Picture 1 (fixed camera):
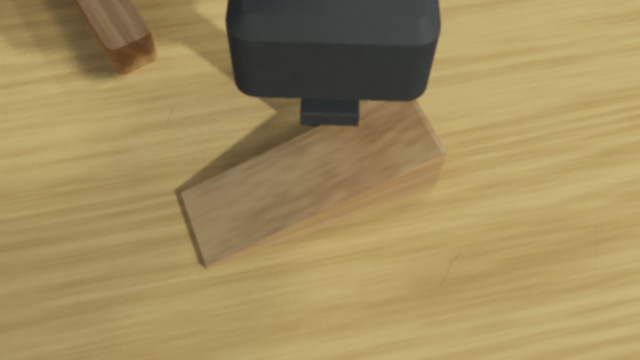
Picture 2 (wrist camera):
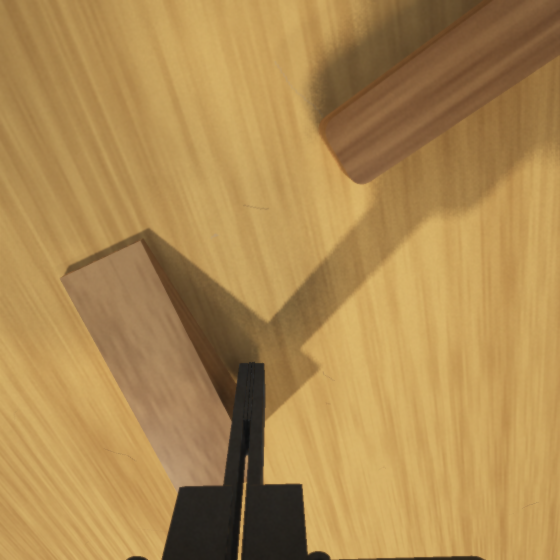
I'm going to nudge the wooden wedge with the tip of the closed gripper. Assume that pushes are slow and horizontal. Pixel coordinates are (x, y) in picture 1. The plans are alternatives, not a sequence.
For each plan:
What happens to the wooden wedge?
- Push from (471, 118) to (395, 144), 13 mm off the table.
It slides along with almost no turn.
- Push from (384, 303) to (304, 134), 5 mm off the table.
It slides, and turns clockwise by about 40° (seen from above).
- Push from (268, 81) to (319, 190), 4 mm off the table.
It slides, and turns counterclockwise by about 25° (seen from above).
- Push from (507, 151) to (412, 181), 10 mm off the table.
It slides, and turns clockwise by about 10° (seen from above).
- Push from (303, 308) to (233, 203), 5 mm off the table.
It slides, and turns clockwise by about 25° (seen from above).
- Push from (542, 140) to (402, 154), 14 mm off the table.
It slides along with almost no turn.
